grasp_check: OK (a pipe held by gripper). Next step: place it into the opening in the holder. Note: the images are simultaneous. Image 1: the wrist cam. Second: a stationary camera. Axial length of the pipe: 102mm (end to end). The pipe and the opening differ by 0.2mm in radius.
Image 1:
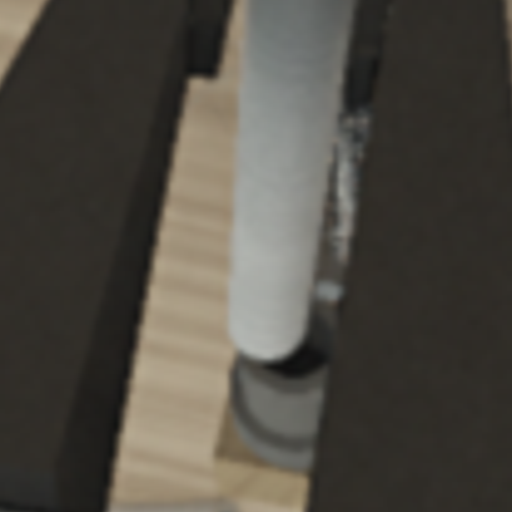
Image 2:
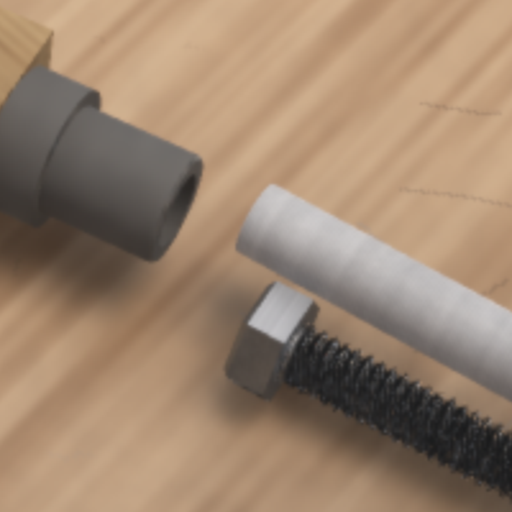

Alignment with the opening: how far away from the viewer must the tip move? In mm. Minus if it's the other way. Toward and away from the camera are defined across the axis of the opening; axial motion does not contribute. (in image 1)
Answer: 0.3

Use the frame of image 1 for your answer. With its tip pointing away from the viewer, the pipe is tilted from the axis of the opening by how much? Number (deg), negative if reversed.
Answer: 1

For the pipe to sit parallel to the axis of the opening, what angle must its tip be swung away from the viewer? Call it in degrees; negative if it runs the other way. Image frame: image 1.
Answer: -1

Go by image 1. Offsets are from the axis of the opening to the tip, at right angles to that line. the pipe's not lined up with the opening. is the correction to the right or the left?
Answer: to the right

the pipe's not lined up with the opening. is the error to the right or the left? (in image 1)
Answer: to the left

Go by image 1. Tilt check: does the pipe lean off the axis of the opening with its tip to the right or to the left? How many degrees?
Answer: Left, 5 deg
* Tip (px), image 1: [266, 321]
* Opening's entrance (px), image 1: [295, 342]
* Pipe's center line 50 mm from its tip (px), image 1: [286, 131]
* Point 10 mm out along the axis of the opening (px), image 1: [292, 311]
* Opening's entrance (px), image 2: [178, 210]
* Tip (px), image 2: [255, 217]
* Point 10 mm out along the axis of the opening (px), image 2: [255, 246]
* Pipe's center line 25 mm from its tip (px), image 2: [445, 321]
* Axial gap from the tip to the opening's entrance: 8.5 mm
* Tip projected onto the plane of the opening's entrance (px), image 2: [189, 188]
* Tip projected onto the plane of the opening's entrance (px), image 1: [270, 347]
